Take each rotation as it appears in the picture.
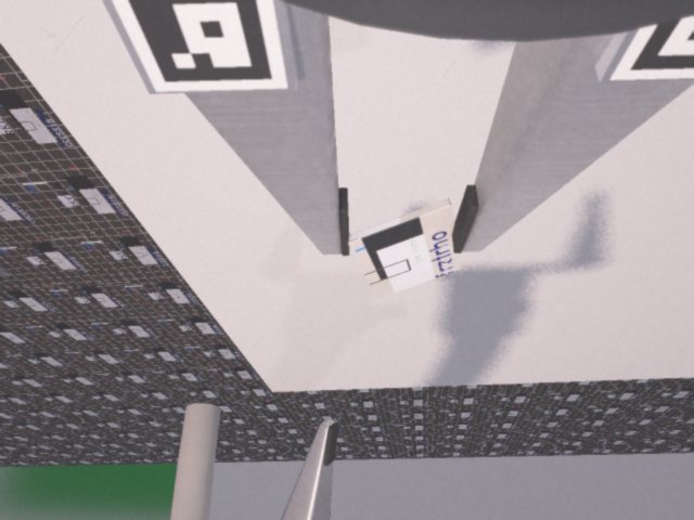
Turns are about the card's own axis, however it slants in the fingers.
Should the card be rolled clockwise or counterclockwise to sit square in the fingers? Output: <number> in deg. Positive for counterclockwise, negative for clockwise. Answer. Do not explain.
-14

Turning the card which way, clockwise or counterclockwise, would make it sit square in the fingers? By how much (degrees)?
Clockwise, 14°
